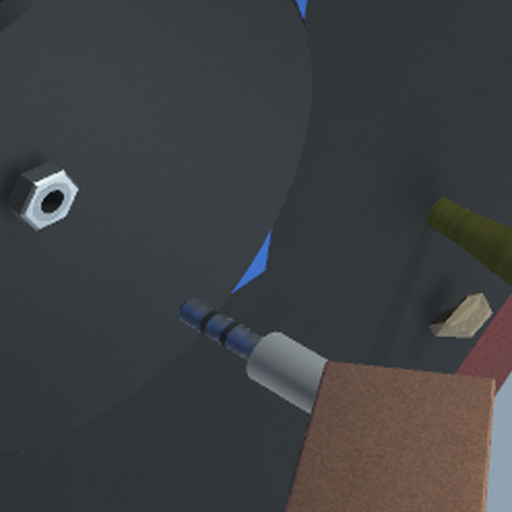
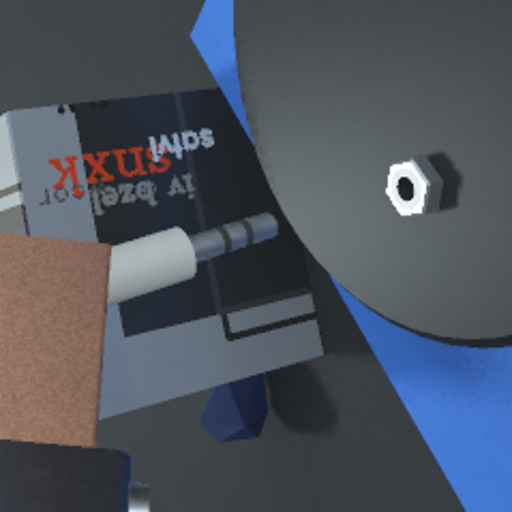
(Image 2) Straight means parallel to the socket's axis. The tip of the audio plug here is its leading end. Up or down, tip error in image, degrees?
Up 6°
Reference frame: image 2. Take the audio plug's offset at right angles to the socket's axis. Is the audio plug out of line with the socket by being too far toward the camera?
Yes
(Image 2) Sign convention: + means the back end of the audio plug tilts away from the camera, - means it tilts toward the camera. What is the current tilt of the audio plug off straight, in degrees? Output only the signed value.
+4
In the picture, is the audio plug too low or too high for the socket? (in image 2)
It's too low in the picture.
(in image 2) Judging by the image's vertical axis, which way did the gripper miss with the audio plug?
Down
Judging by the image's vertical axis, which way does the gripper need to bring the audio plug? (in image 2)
Up
